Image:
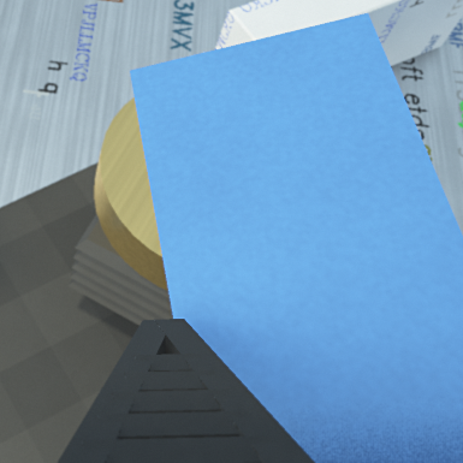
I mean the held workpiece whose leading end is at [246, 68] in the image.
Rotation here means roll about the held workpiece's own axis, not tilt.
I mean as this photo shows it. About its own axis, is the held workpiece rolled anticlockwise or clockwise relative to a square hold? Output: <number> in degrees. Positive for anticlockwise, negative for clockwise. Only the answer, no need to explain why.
18
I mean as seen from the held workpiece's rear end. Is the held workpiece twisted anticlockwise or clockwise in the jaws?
Anticlockwise
